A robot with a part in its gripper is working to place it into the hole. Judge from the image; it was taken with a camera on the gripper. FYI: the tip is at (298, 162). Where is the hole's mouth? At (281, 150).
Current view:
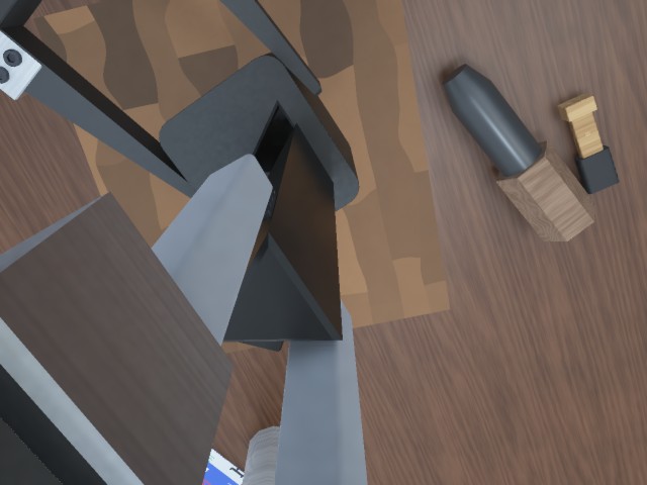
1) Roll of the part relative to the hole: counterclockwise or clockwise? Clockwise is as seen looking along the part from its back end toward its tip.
Clockwise
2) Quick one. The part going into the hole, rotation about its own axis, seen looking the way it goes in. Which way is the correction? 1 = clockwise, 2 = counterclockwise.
2
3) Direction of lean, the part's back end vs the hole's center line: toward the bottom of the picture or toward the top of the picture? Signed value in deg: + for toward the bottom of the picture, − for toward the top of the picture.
1
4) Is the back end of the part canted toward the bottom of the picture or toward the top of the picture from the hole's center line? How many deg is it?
1° down
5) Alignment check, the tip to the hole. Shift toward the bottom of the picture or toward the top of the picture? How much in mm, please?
4.1 mm up
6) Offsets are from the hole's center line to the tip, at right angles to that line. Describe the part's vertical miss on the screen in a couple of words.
Too far down
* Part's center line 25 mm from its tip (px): (294, 181)
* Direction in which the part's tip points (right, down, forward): [0.00, -0.38, 0.93]
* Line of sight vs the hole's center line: 12°
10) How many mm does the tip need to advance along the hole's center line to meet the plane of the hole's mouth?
Unclear from nearly end-on: roughly 0 to 6 mm. A side view would settle it.
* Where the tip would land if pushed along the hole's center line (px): (298, 161)
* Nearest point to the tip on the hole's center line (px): (281, 151)
